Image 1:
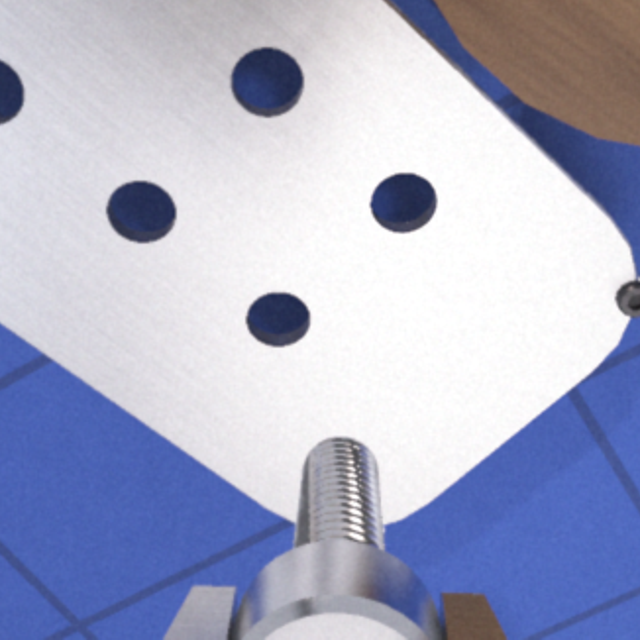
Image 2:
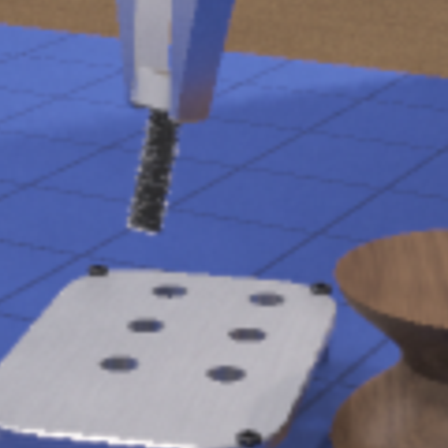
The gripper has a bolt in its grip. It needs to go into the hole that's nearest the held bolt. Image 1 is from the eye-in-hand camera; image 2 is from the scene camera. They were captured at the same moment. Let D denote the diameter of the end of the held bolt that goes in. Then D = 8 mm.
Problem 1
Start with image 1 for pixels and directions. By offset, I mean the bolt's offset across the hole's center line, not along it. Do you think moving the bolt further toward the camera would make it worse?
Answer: Yes

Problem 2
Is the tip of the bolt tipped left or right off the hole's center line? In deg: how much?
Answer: right, 3°

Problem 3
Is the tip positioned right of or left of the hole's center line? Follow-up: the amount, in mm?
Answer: right, 7 mm

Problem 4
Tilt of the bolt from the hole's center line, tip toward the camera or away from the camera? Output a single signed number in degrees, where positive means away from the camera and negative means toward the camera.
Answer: 15

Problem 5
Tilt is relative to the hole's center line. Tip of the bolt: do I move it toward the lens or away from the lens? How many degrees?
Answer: Toward the lens, 15°
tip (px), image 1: (340,470)
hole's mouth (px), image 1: (278,319)
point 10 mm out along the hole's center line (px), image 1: (277,363)
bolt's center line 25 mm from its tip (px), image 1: (337,627)
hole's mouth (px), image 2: (119,364)
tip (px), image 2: (143,229)
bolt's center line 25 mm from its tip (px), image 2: (166,111)
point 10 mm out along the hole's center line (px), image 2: (119,320)
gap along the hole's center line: 32 mm
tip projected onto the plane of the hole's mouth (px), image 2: (144,372)
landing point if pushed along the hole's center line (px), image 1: (328,303)

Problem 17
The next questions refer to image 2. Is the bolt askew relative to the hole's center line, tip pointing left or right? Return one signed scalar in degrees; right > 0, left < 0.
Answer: -11

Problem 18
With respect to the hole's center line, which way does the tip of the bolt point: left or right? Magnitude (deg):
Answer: left, 11°
